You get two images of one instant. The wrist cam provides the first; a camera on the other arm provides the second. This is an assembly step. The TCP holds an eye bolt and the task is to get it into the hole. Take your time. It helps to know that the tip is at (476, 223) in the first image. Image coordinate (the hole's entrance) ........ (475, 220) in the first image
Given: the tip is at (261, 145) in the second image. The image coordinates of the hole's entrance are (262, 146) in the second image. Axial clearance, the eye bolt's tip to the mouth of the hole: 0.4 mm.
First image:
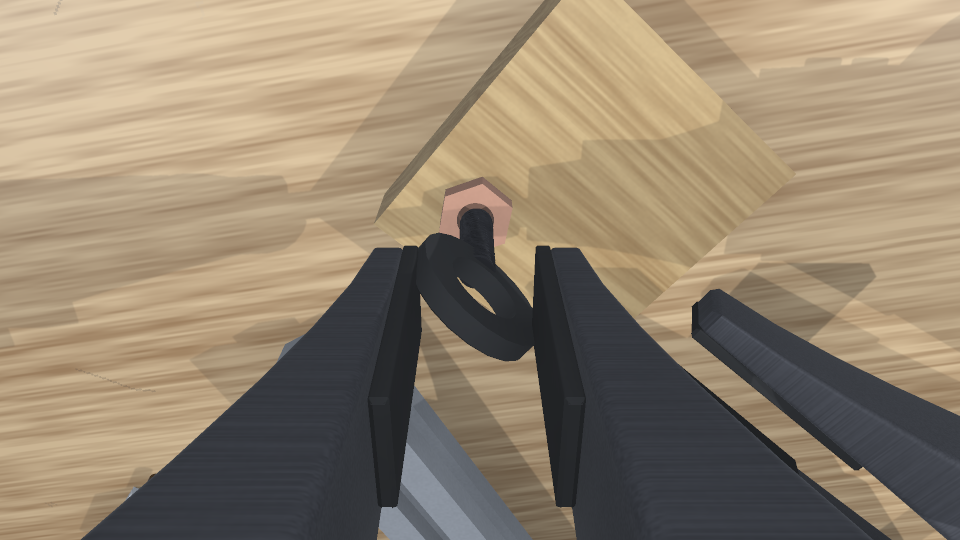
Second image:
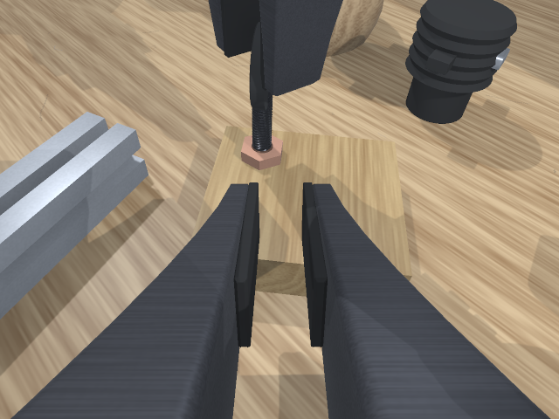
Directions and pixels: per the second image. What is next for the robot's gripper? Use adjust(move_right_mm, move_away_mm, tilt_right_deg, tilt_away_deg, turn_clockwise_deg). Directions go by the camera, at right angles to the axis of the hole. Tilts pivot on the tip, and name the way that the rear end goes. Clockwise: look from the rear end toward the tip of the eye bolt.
adjust(0.1, 0.3, 0, 0, 0)
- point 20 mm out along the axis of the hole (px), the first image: (475, 271)
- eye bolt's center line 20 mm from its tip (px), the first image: (476, 274)
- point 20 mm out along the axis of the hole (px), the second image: (262, 89)
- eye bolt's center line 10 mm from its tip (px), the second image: (262, 119)
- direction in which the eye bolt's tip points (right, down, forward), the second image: [-0.04, 0.67, 0.74]
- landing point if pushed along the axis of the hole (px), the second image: (261, 146)
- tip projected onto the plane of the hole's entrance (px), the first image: (476, 222)
